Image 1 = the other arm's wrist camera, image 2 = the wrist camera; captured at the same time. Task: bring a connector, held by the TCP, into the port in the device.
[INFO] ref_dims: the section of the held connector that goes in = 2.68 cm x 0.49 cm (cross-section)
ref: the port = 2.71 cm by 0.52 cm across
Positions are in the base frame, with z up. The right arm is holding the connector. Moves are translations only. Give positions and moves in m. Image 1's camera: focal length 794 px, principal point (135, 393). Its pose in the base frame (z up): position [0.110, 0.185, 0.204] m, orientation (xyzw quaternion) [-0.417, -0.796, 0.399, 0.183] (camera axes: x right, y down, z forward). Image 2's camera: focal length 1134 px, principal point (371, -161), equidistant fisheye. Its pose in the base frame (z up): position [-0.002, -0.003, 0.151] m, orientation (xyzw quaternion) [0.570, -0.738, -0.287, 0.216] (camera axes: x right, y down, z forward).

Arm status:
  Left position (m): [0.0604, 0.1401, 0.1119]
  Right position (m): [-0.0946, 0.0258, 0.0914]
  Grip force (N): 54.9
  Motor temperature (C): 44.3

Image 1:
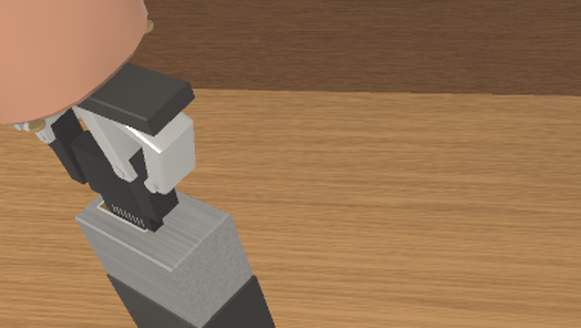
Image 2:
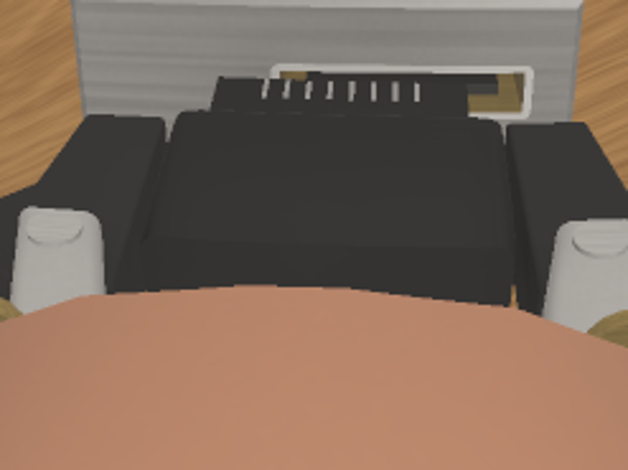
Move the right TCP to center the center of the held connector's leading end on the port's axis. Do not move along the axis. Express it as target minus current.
[-0.0021, -0.0063, 0.0002]
